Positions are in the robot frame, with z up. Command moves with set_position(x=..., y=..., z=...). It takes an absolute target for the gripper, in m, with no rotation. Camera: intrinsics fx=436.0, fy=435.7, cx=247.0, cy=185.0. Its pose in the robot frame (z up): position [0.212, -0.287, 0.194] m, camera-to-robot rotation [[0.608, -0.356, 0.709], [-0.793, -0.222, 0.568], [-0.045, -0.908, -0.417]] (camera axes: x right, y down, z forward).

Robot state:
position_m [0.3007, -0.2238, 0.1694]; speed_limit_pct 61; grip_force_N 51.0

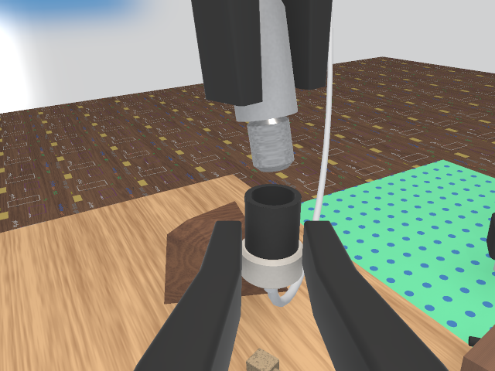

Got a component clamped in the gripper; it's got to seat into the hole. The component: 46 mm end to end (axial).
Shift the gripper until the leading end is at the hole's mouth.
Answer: set_position(x=0.2966, y=-0.2260, z=0.1636)
